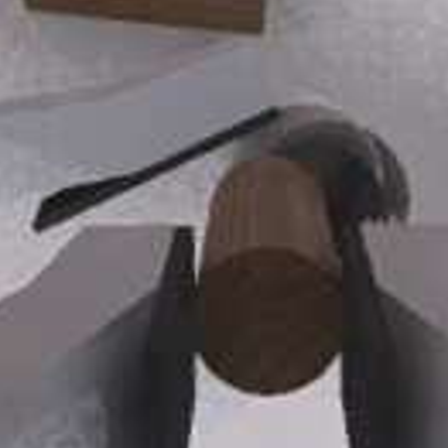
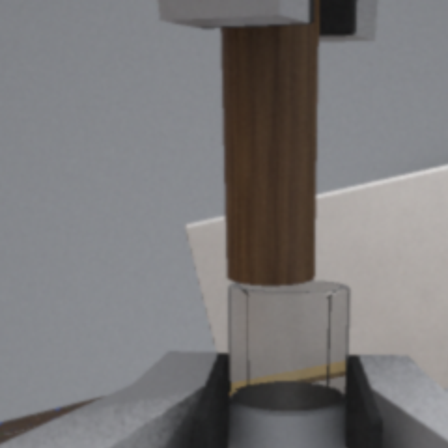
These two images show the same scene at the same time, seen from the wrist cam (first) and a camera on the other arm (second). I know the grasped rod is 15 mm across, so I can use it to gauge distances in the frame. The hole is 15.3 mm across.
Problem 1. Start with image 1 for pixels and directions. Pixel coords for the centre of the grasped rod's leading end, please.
[267, 211]

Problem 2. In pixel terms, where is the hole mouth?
[327, 204]

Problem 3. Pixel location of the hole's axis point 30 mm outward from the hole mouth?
[368, 252]

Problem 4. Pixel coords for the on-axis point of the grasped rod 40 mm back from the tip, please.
[268, 300]

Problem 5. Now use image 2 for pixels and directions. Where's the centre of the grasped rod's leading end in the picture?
[270, 276]

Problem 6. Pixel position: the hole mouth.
[289, 285]

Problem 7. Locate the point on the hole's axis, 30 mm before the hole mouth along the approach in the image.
[291, 111]

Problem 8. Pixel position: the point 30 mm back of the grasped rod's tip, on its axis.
[270, 88]

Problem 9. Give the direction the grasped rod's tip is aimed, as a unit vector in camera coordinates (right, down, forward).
[-0.01, 0.94, 0.34]

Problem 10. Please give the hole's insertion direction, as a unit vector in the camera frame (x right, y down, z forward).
[-0.02, 0.97, 0.23]

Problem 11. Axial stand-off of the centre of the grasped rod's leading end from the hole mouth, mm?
2.4 mm

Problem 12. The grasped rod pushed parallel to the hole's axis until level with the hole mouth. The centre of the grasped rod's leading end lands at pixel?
[270, 290]

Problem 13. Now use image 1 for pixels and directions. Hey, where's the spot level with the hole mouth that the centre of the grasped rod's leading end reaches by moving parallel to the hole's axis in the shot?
[265, 208]

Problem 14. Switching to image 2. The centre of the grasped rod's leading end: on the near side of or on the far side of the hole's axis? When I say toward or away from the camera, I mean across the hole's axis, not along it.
near side

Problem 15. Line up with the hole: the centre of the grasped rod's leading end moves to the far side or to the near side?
far side

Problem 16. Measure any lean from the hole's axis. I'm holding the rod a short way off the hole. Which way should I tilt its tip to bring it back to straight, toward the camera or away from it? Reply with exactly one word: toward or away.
toward

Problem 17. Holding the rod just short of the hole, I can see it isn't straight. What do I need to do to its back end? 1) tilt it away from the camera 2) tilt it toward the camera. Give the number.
1

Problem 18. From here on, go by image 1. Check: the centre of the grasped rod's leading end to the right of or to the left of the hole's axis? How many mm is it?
left, 8.3 mm

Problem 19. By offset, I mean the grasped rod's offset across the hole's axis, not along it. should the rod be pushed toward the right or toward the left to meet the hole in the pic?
toward the right

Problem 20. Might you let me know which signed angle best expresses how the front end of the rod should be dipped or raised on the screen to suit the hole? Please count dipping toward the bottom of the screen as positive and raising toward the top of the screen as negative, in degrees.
+2°

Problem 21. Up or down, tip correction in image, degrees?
Down 2°
